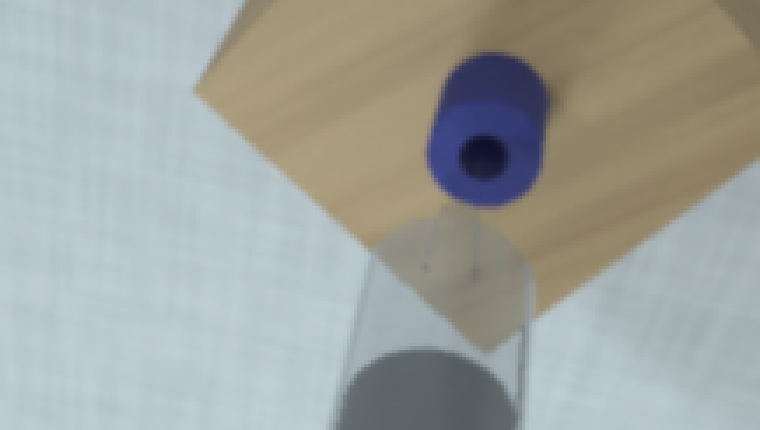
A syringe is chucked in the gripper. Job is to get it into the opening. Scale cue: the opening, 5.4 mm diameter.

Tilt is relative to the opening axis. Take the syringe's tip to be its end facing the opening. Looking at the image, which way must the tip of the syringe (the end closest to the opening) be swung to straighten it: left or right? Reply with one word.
right
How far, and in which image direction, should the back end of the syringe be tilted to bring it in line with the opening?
2° to the left
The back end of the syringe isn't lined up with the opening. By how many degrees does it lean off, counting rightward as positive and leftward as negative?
+2°
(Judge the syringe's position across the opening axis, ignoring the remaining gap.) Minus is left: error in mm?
-1.3 mm
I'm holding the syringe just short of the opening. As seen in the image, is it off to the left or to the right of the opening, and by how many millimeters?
To the left, 1.3 mm
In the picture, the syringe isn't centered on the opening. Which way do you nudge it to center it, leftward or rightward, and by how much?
Rightward, 1.3 mm
